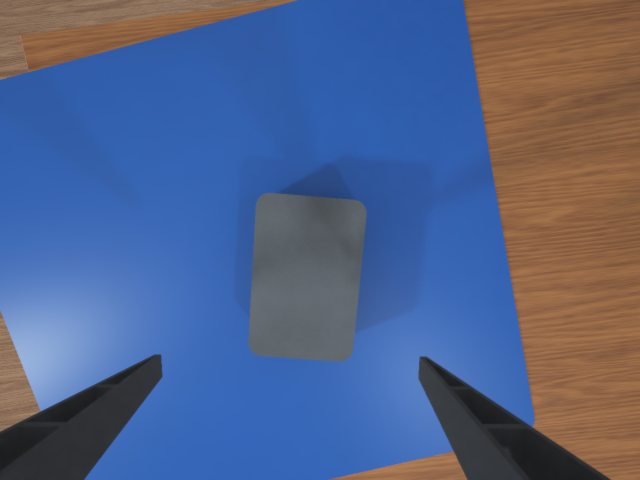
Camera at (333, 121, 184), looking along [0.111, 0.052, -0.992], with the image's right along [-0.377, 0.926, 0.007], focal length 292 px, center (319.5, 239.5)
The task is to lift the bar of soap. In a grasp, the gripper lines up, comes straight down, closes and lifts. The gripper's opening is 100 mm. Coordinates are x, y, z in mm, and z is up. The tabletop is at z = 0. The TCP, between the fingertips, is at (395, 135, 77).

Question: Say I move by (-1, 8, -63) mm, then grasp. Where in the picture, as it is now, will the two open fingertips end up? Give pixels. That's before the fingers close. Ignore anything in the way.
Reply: (230, 311) and (395, 312)

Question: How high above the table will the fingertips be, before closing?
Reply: 14 mm

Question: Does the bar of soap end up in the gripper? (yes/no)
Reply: yes
